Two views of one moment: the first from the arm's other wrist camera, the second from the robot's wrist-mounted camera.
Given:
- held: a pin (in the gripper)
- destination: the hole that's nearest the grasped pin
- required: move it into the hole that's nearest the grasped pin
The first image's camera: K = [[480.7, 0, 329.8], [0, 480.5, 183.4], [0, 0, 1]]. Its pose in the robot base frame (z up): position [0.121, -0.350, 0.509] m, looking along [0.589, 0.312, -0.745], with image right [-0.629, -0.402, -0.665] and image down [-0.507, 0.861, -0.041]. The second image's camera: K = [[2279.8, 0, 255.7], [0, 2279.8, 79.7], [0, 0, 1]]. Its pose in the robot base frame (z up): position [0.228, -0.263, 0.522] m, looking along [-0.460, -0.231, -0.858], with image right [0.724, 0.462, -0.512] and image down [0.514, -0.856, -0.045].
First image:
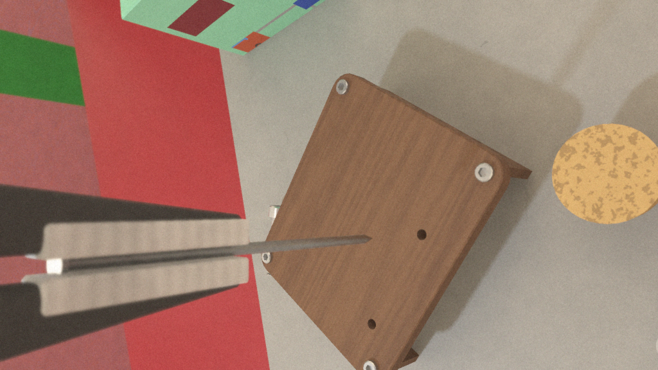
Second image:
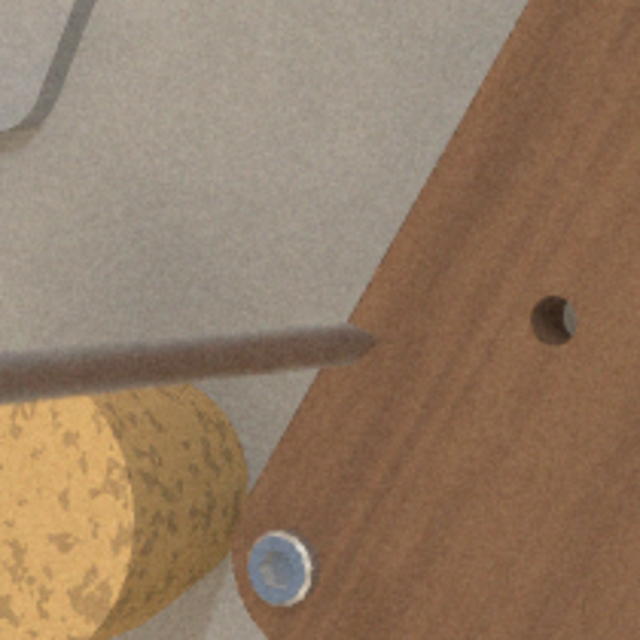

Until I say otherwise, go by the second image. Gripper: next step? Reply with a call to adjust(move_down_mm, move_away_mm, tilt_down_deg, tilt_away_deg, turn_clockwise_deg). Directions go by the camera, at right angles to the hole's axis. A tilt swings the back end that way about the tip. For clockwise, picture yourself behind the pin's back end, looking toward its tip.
adjust(0.0, 0.0, 0, -1, 0)
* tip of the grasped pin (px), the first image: (371, 238)
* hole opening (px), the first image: (421, 234)
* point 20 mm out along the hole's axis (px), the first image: (383, 237)
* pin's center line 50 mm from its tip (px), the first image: (213, 251)
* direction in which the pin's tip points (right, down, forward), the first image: [0.65, 0.04, 0.76]
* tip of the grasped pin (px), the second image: (377, 340)
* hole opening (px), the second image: (553, 320)
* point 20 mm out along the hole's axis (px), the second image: (417, 336)
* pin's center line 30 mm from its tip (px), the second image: (59, 372)
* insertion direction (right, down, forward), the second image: [0.51, 0.05, 0.86]
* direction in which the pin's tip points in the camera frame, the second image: [0.53, 0.05, 0.85]
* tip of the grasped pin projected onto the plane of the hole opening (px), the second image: (553, 320)
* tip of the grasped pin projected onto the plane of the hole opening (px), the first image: (421, 234)
